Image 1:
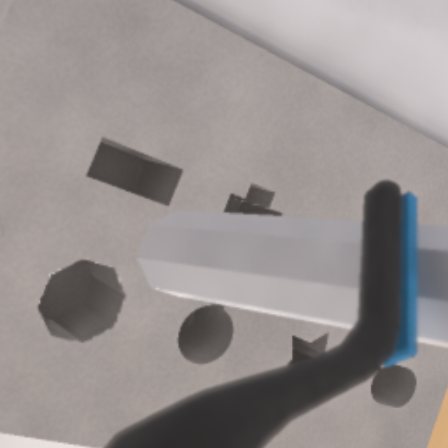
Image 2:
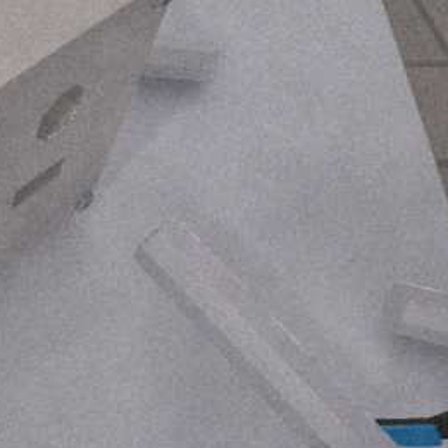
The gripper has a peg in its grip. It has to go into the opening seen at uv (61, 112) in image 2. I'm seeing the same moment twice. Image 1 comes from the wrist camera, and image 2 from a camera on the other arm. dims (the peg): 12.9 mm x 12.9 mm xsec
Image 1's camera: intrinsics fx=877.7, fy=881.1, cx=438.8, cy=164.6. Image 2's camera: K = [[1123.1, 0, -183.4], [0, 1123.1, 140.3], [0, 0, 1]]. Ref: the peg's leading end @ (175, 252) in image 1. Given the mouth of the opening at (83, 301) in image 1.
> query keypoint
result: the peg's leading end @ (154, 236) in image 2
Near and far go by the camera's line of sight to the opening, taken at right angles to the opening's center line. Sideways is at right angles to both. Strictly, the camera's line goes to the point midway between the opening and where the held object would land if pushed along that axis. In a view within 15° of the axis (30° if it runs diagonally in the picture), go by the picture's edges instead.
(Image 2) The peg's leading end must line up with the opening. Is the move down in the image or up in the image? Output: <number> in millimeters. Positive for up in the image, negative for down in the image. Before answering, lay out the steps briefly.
Tip at (154, 236), opening at (61, 112)
Gap along the axis ≈ 30.8 mm
Pushed straight in, it lands at (51, 152)
Its miss has a component of 37.3 px down in the image
Scale that way ≈ 4.4 px/mm
Offset = 37.3 / 4.4 = 8.5 mm
Answer: +8.5
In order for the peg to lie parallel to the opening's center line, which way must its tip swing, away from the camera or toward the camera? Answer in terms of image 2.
Away
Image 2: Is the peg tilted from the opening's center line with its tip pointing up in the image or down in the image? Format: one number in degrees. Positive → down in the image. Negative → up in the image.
-8
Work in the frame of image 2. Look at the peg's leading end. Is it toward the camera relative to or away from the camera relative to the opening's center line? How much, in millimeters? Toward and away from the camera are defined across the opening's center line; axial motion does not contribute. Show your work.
Image 2: tip at (154, 236), opening at (61, 112)
Image 1: tip at (175, 252), opening at (83, 301)
Let g be the gap along the axis, d the offset away from image 2's camera, and s the offset downward in image 2
s ≈ 8.5 mm
In image 2 it looks 33.1 mm out along the axis: 0.94 g + 0.33 d - 0.01 s = 33.1
In image 1 it looks 6.9 mm out along the axis: 0.39 g - 0.77 d + 0.51 s = 6.9
Solving: g = 31.0 mm, d = 12.4 mm
Answer: 12.4 mm away
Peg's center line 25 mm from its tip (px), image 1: (266, 264)
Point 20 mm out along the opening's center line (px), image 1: (122, 327)
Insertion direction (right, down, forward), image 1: [-0.64, -0.10, 0.76]
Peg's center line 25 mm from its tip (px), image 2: (236, 323)
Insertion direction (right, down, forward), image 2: [-0.65, -0.60, 0.47]
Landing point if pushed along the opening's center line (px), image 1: (107, 223)
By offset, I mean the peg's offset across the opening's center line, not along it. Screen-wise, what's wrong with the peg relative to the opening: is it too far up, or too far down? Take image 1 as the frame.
It's too far up on the screen.
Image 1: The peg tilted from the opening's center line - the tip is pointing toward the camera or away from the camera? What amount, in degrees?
2 degrees toward
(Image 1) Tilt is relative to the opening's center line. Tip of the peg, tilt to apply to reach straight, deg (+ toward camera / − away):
-2°
